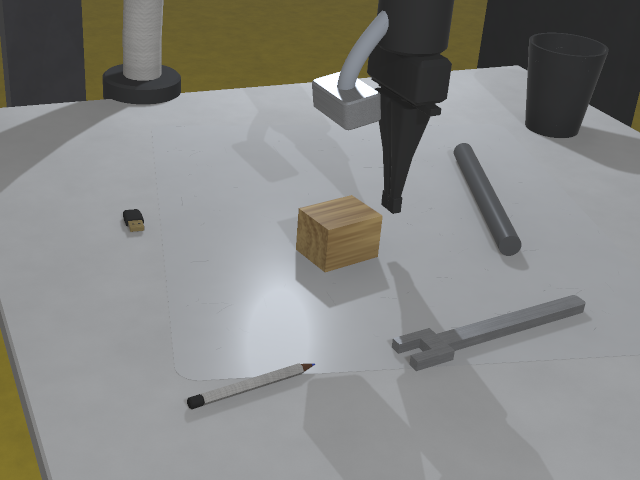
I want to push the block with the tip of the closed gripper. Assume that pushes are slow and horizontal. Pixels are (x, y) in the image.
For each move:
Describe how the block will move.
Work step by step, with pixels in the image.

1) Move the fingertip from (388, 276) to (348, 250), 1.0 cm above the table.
Center of mass: (338, 232)
The line of the push goes through the center of mass.
That leaves almost no lever to turn it.
Answer: It slides along with almost no turn.
